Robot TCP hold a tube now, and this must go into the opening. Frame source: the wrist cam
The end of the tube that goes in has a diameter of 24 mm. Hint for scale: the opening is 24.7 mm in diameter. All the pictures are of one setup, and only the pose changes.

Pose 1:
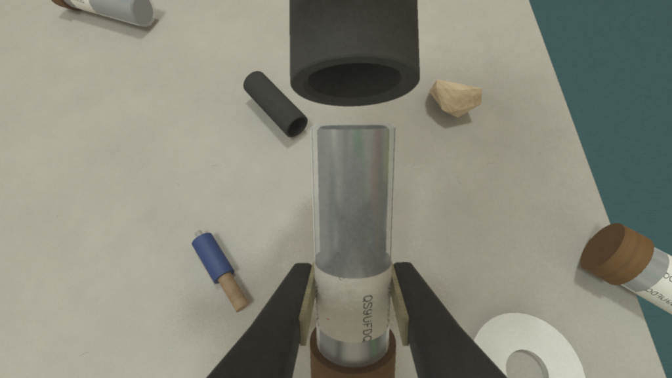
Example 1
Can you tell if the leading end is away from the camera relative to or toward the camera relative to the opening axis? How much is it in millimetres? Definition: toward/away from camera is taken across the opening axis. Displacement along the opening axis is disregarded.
away, 5.3 mm

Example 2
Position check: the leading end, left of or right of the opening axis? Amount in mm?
left, 0.6 mm

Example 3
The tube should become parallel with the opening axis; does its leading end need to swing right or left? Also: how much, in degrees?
left, 1°

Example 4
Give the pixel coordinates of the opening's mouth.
(354, 86)

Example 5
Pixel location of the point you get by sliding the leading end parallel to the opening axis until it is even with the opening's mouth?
(352, 93)

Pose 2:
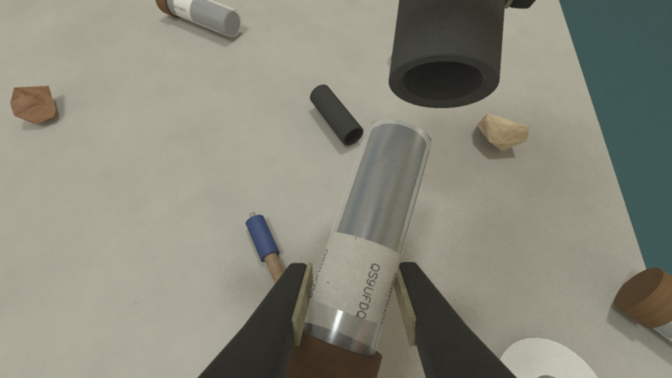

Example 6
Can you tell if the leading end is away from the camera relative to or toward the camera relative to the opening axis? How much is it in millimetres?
away, 12.4 mm

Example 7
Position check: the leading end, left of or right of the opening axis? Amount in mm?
left, 12.0 mm

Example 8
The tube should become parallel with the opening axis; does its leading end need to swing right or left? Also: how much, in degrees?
left, 9°

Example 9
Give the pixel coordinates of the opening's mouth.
(440, 85)

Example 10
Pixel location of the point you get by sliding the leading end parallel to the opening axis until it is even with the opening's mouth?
(403, 101)

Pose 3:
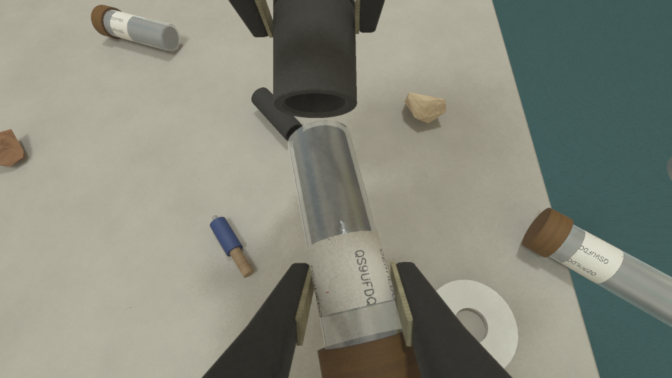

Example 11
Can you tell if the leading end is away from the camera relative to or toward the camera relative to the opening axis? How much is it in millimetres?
toward, 7.1 mm

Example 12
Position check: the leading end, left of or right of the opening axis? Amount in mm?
right, 1.2 mm

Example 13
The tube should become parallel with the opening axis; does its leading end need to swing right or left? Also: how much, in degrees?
right, 10°

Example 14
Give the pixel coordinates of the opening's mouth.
(315, 105)

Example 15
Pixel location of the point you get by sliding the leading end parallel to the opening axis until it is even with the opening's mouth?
(318, 99)

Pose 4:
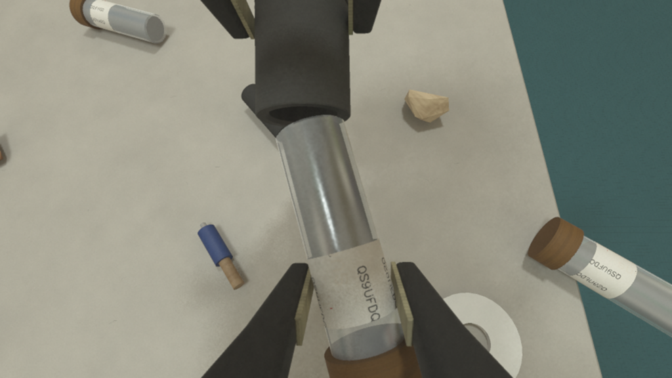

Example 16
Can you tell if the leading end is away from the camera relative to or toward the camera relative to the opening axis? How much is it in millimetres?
toward, 6.3 mm

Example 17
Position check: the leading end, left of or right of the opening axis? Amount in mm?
right, 2.1 mm

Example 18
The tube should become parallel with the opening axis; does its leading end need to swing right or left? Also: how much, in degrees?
right, 14°

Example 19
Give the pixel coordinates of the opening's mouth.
(303, 117)

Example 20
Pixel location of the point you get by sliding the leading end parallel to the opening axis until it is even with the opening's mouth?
(309, 112)

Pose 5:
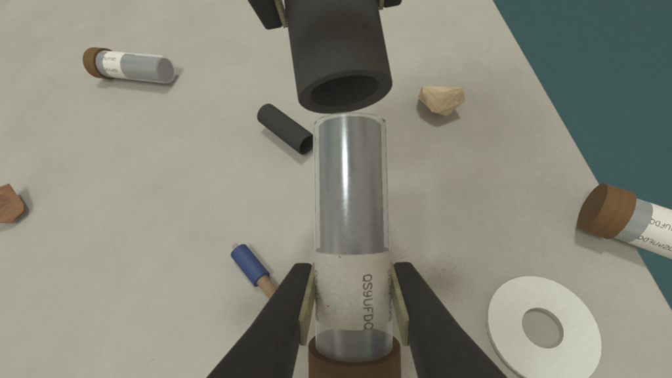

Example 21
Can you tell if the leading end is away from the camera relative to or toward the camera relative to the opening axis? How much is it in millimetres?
toward, 7.1 mm

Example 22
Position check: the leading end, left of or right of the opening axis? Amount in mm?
left, 0.1 mm

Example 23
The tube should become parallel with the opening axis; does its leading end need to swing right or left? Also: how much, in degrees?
left, 8°

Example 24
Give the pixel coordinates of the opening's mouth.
(345, 95)

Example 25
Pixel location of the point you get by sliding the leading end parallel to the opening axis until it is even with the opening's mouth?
(343, 86)

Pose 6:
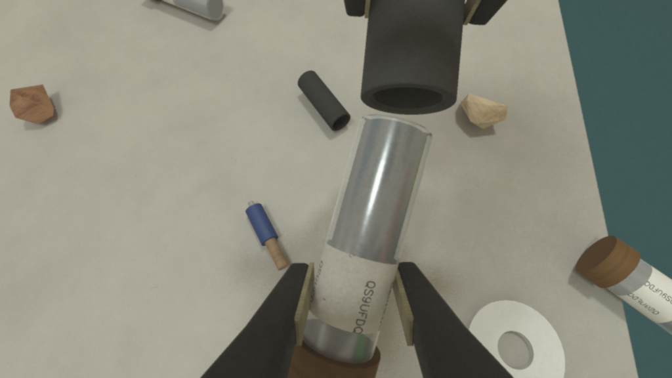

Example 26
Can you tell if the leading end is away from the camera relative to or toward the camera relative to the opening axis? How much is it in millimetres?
toward, 13.4 mm

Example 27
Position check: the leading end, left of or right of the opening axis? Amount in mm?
left, 2.7 mm

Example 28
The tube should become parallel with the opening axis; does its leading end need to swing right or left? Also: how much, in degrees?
left, 10°

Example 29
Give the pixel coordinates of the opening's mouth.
(406, 101)

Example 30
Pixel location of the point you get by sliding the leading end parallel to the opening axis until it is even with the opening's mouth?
(400, 87)

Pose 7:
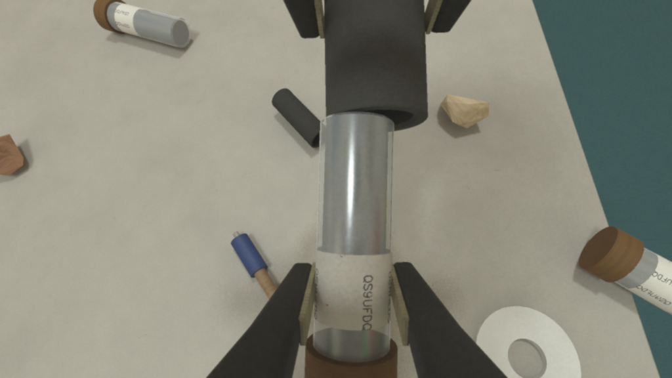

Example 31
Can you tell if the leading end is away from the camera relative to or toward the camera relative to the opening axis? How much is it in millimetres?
toward, 3.7 mm

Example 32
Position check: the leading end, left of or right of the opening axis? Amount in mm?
left, 6.3 mm

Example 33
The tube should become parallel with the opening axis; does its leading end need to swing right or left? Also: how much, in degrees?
left, 3°

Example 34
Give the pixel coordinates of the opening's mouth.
(376, 121)

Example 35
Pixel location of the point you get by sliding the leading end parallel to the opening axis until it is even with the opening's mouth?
(356, 119)

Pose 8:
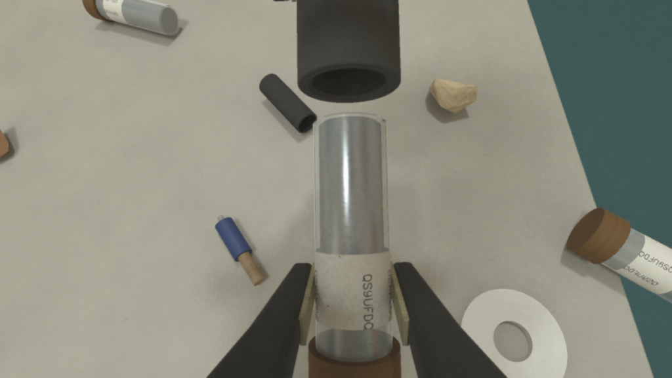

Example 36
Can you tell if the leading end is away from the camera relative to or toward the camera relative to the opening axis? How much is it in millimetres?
0.0 mm

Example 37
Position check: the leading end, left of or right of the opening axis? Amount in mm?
0.0 mm

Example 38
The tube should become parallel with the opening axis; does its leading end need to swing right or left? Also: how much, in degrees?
0°

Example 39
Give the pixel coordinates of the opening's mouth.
(348, 86)

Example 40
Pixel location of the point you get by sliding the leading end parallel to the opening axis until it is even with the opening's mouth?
(348, 86)
